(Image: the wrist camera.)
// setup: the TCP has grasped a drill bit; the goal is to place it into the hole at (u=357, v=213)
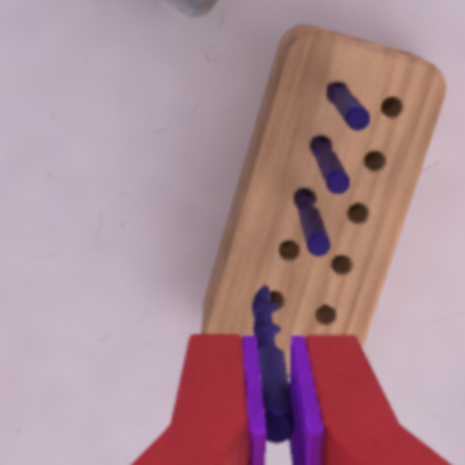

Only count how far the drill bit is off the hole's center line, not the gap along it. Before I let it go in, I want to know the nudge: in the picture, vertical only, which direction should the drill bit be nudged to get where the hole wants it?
Up
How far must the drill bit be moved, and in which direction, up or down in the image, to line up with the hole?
1.8 mm up
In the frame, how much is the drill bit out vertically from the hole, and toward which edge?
1.8 mm, toward the bottom edge
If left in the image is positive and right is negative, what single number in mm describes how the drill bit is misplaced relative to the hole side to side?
+23.6 mm
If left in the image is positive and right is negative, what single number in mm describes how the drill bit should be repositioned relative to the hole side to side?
-23.6 mm
